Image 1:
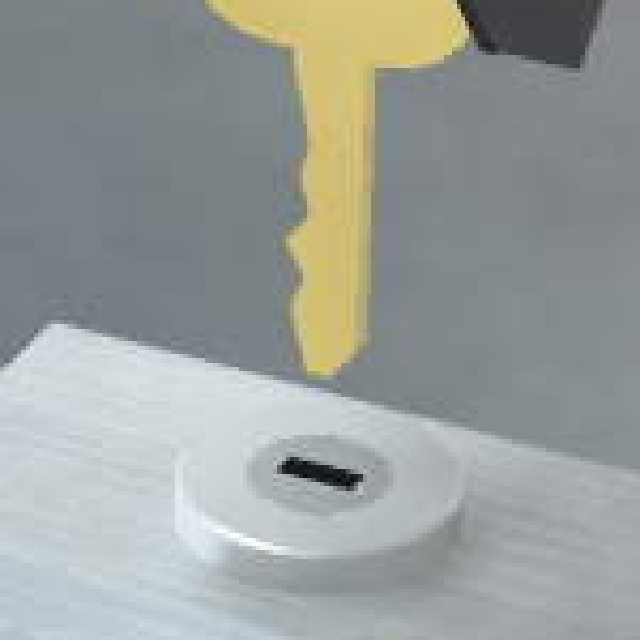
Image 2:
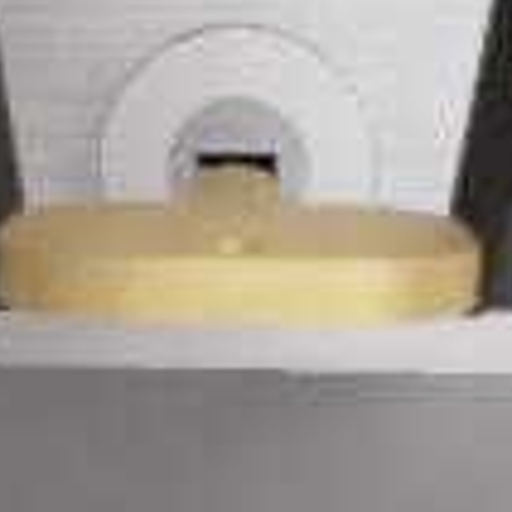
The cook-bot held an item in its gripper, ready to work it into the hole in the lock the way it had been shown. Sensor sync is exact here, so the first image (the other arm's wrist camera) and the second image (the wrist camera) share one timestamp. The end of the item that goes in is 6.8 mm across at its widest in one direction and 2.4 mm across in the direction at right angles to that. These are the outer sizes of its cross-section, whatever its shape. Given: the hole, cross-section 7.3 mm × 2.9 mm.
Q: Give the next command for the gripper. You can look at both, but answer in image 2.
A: It's lined up and straight, so slide it straight in.
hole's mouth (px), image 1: (319, 473)
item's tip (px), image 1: (323, 368)
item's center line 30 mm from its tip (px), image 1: (334, 57)
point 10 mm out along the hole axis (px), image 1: (323, 375)
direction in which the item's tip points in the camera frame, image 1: [-0.03, 0.91, 0.41]
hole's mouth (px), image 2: (237, 168)
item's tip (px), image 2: (237, 180)
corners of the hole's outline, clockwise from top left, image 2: (196, 151), (278, 153), (277, 185), (196, 184)
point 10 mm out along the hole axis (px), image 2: (237, 179)
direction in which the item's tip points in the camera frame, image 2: [0.01, -0.25, 0.97]
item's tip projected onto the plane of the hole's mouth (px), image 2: (237, 168)
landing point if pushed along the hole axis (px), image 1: (319, 473)

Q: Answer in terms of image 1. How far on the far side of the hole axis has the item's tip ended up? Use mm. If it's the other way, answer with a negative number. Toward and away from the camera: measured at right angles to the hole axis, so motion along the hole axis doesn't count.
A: 0
